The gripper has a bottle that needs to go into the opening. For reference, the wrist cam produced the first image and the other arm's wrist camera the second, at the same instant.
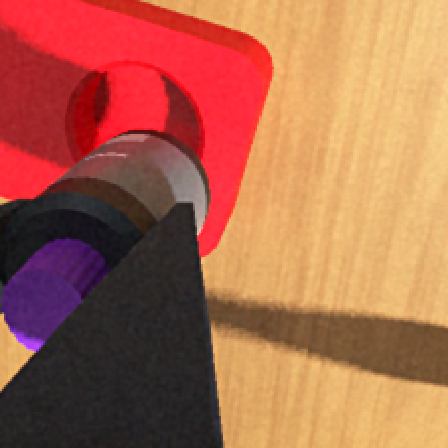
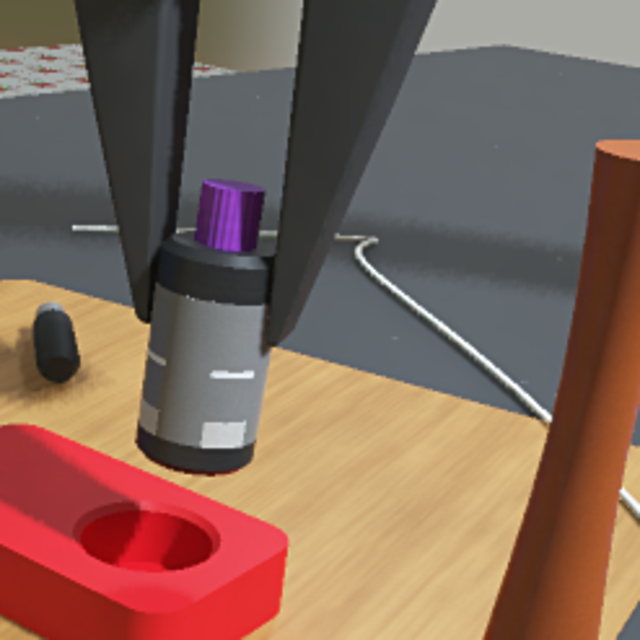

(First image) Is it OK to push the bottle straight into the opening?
No. Swing the bottle's tail end 5 degrees toward the bottom of the picture, pivoting on its leading end. Move the bottle 11 mm to the left and 4 mm toward the top of the picture. Then slide it straight in.
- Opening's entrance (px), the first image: (132, 133)
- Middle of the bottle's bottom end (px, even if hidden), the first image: (149, 189)
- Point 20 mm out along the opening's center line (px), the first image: (105, 162)
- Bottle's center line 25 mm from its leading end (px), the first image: (114, 229)
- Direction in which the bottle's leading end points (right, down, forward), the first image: [-0.04, -0.20, 0.98]
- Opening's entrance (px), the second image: (147, 534)
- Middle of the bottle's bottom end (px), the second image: (192, 456)
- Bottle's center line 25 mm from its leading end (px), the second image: (209, 348)
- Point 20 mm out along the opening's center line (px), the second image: (152, 457)
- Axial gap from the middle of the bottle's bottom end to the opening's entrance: 24 mm
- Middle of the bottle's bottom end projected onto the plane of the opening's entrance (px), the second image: (184, 553)
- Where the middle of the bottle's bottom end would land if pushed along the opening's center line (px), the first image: (178, 150)
